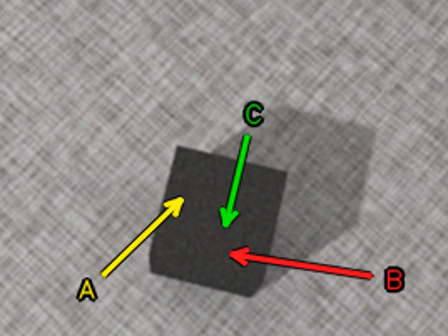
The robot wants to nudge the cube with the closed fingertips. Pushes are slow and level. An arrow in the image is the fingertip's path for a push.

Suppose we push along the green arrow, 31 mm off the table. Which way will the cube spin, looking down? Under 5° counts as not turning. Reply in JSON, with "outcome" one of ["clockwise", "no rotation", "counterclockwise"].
{"outcome": "clockwise"}
